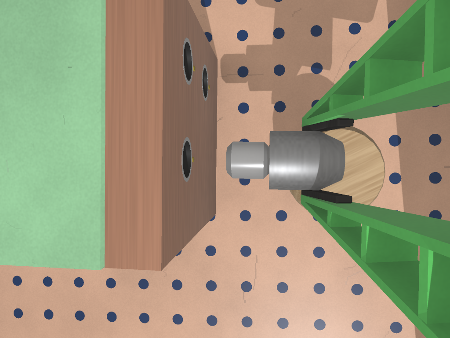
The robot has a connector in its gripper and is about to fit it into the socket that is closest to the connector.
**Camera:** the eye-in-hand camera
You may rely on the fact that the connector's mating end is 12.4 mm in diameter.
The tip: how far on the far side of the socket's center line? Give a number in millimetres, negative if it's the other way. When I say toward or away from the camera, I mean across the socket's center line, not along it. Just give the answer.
-0.1

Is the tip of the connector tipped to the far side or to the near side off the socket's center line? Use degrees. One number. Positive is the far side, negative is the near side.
0

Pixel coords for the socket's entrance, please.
(187,159)

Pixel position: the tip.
(227,159)

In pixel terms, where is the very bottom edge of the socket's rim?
(186,177)

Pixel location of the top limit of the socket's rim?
(187,140)

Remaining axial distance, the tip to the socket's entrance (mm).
13.9 mm

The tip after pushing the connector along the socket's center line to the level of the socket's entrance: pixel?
(187,159)

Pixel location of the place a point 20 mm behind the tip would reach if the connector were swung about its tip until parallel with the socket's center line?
(287,160)
